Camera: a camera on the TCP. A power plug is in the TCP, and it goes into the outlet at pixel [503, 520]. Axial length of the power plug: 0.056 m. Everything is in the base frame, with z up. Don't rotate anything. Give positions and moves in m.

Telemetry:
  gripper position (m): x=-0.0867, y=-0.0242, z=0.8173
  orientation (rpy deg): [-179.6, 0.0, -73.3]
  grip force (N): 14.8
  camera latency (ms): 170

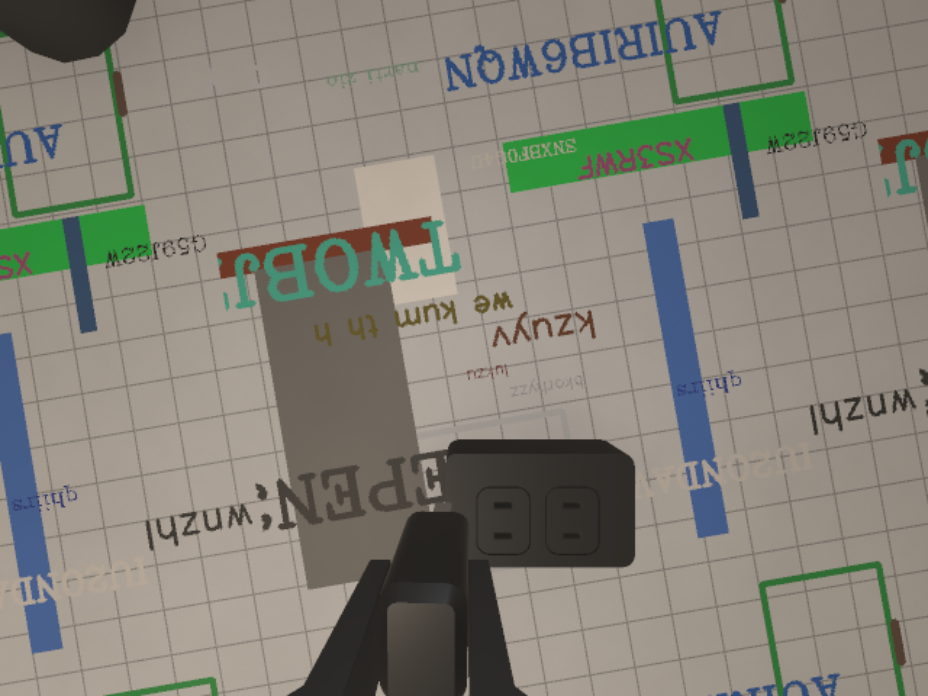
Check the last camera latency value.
170 ms
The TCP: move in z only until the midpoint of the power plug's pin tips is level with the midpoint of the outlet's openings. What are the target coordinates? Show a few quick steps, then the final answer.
Now at x=-0.0867, y=-0.0242, z=0.8173
Move by x=0.0000, y=0.0000, z=-0.0115
x: -0.0867 + 0.0000 = -0.0867
y: -0.0242 + 0.0000 = -0.0242
z: 0.8173 - 0.0115 = 0.8058
So: x=-0.0867, y=-0.0242, z=0.8058
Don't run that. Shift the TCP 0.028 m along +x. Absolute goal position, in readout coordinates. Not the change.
x=-0.0587, y=-0.0242, z=0.8173
